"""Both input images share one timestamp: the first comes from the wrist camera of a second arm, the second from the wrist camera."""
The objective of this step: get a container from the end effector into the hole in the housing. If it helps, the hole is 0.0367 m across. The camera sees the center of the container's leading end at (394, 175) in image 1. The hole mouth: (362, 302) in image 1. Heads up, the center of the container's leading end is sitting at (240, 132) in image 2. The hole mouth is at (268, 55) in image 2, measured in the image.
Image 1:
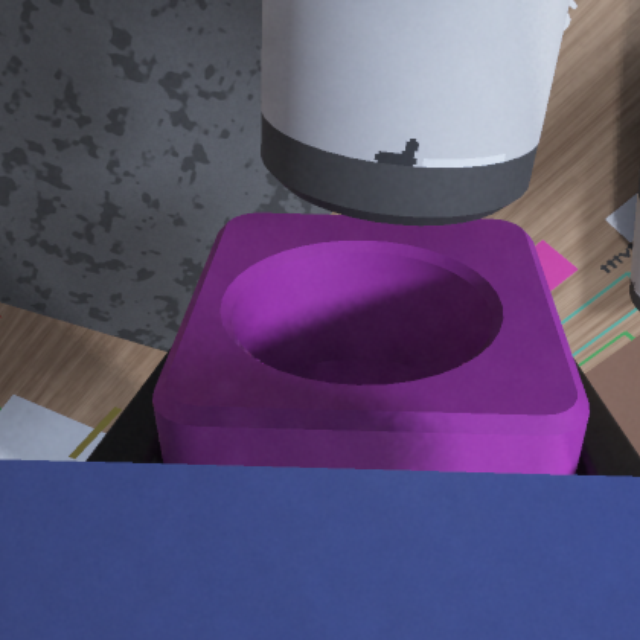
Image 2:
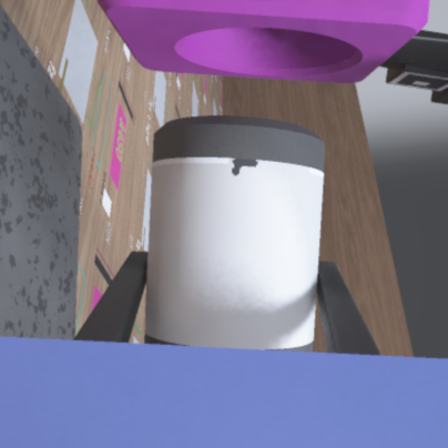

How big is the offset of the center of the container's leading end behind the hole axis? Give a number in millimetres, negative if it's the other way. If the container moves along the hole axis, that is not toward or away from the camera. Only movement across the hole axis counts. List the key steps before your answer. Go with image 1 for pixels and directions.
Image 1: leading end at (394, 175), hole at (362, 302)
Image 2: leading end at (240, 132), hole at (268, 55)
Let g be the gap along the axis, d the offset away from image 1's camera, and s the offset to the right in image 1
s ≈ 3.9 mm
In image 1 it looks 17.0 mm out along the axis: 0.86 g + 0.5 d - 0.01 s = 17.0
In image 2 it looks -5.0 mm across the axis (right is positive): -1.0 d + 0.06 s = -5.0
Solving: g = 16.8 mm, d = 5.2 mm
So: 5.2
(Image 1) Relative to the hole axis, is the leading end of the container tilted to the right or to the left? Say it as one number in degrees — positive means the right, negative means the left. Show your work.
Leading end at (394, 175)
10 mm back along its center line: (403, 99)
If it were straight, that would be at (397, 99)
The difference has a component of 5.7 px to the right
At about 7.91 px/mm, that's 5.7 / 7.91 = 0.7 mm
Its back end leans asin(0.7 / 10) = 4° that way, so its leading end points to the left
So: -4
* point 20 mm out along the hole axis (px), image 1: (364, 164)
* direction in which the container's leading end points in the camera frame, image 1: [-0.09, 0.81, 0.58]
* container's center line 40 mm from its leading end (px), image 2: (229, 322)
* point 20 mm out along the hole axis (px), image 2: (262, 151)
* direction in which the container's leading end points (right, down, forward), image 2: [0.06, -1.00, -0.06]
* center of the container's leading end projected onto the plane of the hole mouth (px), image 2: (244, 49)
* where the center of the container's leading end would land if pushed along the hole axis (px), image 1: (389, 284)
